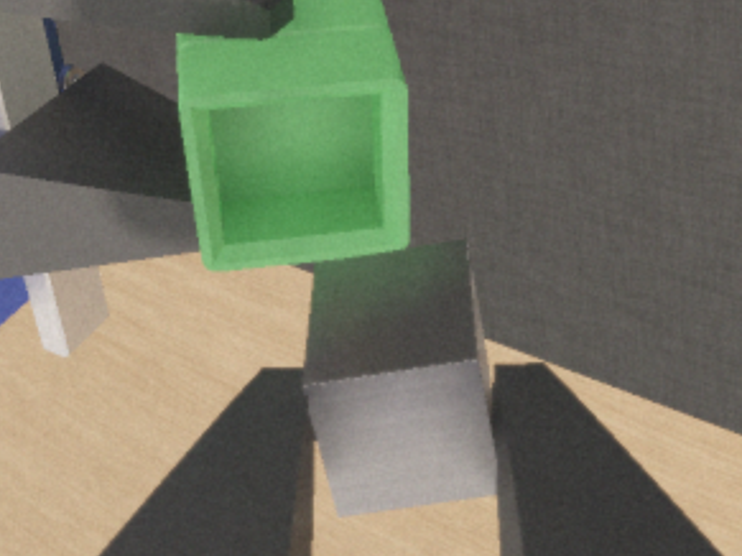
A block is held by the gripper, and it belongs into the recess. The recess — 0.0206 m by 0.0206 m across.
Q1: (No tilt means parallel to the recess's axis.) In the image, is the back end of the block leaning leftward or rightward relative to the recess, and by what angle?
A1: Leftward, 7°

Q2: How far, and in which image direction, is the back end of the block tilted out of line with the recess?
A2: 7° to the left

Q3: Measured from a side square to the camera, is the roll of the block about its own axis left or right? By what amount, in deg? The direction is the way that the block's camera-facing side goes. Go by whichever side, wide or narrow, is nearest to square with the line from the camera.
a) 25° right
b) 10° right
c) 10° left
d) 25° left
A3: c

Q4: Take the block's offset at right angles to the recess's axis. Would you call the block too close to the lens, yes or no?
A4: No

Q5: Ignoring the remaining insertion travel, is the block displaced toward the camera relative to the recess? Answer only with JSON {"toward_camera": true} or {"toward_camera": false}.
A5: {"toward_camera": false}

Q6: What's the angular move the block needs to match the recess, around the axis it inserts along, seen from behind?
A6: 9 degrees clockwise

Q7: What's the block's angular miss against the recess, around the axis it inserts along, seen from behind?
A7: 9 degrees counterclockwise

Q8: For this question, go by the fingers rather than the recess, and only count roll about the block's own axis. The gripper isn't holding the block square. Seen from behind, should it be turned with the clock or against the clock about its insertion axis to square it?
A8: It should be turned with the clock.

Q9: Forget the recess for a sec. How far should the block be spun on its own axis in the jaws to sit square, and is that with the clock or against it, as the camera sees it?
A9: 10 degrees with the clock

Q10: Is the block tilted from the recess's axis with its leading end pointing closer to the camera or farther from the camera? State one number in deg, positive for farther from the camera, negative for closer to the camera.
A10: 10

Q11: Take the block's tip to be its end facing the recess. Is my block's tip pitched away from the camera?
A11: Yes.
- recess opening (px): (301, 179)
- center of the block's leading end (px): (403, 313)
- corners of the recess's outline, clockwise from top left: (206, 117), (382, 100), (386, 235), (225, 253)
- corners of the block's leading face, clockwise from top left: (314, 262), (466, 238), (488, 362), (345, 384)
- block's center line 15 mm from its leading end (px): (404, 397)
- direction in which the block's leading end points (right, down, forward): [-0.01, -0.51, 0.86]

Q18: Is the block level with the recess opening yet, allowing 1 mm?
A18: no
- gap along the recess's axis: 22 mm
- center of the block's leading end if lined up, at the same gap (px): (320, 301)
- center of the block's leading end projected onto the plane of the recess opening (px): (376, 194)
